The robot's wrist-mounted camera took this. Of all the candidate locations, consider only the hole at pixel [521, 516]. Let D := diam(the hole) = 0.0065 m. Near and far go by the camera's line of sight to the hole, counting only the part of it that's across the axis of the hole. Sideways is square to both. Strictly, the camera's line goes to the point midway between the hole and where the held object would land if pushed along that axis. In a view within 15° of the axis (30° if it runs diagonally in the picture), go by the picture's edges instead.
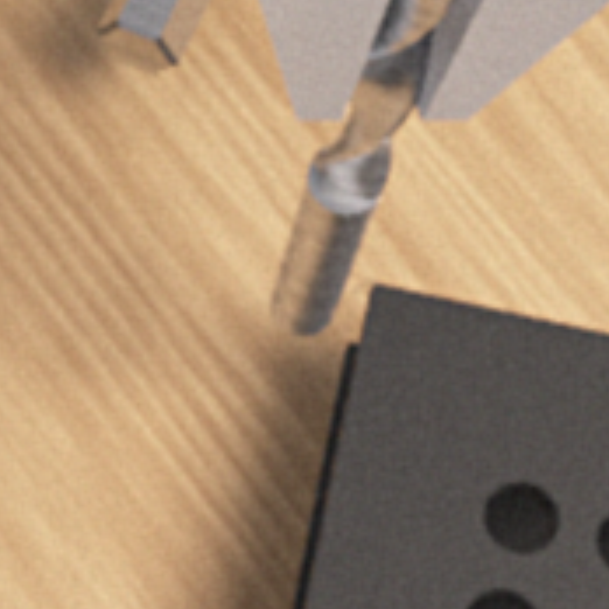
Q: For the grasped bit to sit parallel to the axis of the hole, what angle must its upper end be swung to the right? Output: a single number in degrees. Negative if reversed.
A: 0

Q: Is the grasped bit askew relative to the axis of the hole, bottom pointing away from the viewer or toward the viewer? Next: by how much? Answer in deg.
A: 0 deg

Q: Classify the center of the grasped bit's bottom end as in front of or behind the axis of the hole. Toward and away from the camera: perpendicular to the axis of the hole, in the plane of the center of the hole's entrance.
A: behind
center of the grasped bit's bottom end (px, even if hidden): (301, 307)
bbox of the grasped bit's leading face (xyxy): [275, 283, 328, 332]
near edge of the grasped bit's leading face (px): (288, 329)
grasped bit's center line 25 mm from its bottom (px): (341, 191)
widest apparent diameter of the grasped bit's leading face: 53 px
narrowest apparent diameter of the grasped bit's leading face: 49 px
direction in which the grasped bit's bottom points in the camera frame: [0.00, 0.26, 0.97]

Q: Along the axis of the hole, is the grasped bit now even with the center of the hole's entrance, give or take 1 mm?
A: no
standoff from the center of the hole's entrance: 3 mm
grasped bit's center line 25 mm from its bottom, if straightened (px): (341, 188)
